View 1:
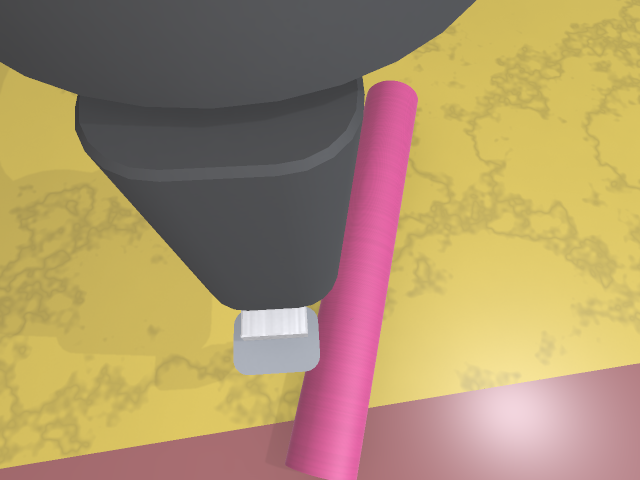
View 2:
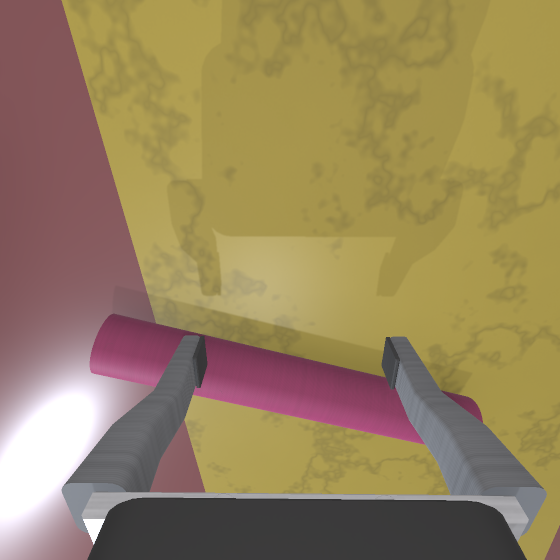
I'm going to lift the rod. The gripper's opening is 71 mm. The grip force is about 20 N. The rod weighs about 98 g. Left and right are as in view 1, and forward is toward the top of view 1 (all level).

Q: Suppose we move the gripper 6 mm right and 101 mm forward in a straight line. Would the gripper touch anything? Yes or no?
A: No
